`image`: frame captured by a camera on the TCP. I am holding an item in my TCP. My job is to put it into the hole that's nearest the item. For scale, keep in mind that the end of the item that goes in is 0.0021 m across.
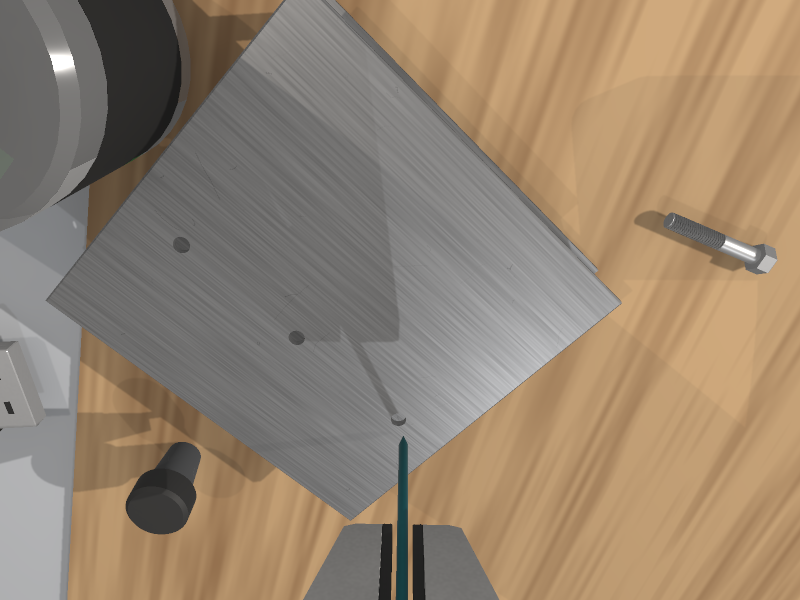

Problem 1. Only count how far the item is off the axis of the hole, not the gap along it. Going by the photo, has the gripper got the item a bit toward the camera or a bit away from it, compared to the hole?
A bit away from the camera, 3.4 mm.

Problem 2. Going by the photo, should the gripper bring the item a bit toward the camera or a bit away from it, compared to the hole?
A bit toward the camera, 3.4 mm.

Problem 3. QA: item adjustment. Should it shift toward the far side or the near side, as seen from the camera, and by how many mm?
Near side, 3.4 mm

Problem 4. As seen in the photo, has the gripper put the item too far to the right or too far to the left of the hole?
It has put it too far to the right.
